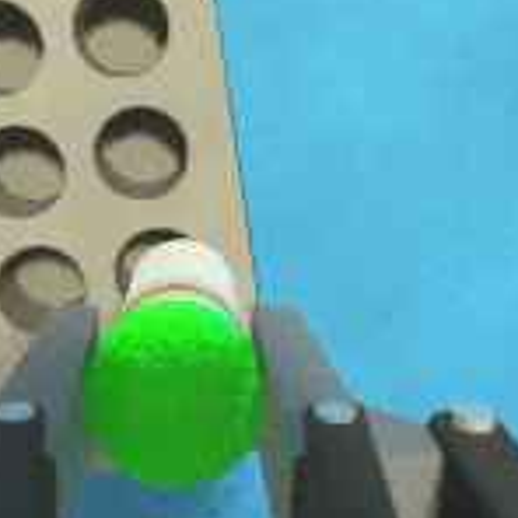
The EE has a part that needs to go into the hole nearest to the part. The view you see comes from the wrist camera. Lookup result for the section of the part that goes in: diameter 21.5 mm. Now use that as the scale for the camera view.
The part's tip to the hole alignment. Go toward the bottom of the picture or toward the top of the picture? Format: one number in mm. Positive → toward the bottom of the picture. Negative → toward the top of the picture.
8.3
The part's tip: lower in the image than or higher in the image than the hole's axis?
Higher
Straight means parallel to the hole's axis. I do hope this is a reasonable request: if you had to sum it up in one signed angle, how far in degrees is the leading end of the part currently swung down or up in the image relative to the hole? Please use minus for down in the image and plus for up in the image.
-2°
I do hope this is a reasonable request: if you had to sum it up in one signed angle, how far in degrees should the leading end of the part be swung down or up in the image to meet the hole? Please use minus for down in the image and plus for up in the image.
+2°
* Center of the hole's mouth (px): [160, 274]
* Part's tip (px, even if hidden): [182, 288]
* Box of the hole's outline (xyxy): [114, 229, 206, 318]
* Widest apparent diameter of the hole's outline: 92 px
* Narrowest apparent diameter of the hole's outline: 88 px
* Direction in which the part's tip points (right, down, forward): [0.03, -0.14, 0.99]
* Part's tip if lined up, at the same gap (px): [157, 326]
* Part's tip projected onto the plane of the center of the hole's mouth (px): [180, 242]
